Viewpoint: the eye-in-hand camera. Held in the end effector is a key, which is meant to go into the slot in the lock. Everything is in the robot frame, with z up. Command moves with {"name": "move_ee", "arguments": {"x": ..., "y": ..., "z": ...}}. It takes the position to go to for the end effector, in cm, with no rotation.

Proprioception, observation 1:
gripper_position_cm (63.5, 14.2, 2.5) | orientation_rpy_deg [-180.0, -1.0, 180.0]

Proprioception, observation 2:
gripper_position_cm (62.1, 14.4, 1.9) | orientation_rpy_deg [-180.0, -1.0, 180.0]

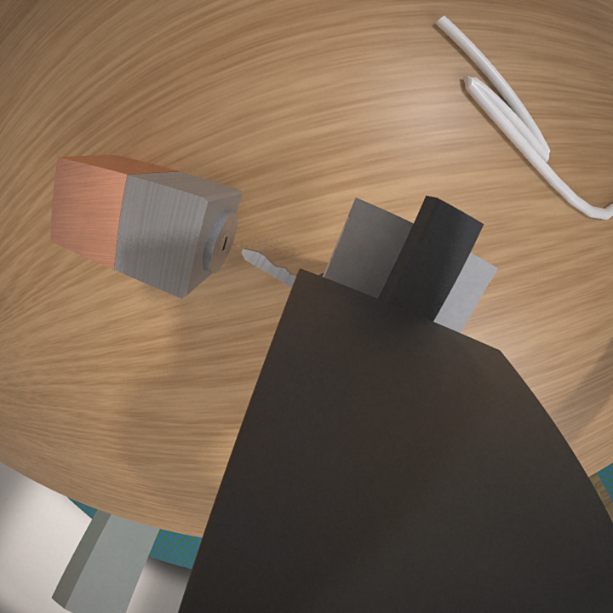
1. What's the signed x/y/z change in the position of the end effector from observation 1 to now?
(-1.4, 0.2, -0.6)
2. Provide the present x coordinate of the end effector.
62.1
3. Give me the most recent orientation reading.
[-180.0, -1.0, 180.0]
